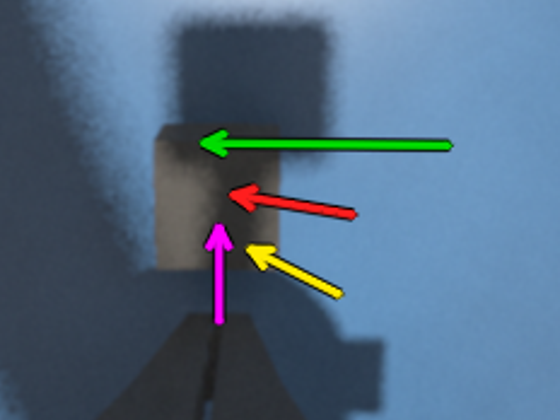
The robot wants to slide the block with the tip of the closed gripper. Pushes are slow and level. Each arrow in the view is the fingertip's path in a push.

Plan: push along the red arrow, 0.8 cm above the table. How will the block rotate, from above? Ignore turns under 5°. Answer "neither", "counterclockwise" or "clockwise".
neither
